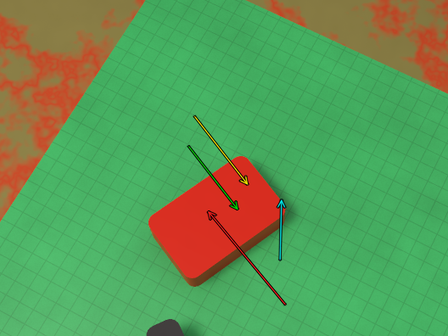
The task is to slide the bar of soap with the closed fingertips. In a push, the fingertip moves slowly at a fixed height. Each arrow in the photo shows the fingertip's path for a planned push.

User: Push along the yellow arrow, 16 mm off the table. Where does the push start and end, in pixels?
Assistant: From [194, 116] to [247, 183]

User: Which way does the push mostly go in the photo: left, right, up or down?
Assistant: down

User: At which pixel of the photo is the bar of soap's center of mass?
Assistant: [217, 221]

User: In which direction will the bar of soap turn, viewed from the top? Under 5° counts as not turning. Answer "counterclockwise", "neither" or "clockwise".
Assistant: clockwise
